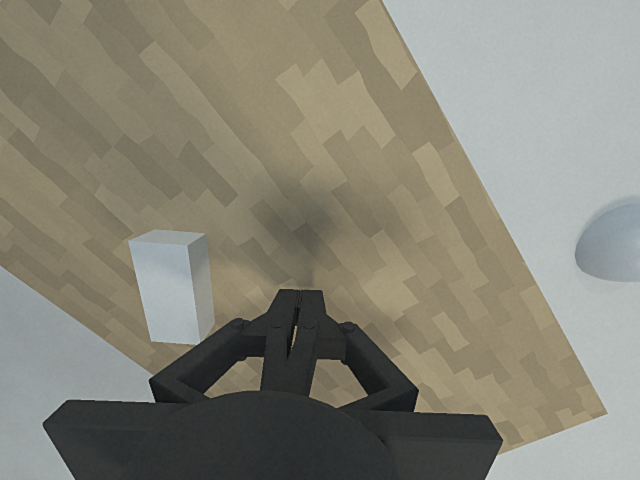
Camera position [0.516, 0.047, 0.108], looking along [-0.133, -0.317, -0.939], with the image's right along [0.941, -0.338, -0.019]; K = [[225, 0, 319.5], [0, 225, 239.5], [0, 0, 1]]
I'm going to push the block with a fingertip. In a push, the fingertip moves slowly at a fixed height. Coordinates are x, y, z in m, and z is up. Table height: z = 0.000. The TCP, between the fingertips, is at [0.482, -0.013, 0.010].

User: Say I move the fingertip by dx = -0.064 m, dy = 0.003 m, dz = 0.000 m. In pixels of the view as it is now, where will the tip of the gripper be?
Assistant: [188, 327]

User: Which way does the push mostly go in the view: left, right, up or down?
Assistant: left

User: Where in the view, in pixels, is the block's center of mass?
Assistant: [178, 288]

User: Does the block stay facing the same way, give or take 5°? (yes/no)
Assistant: no
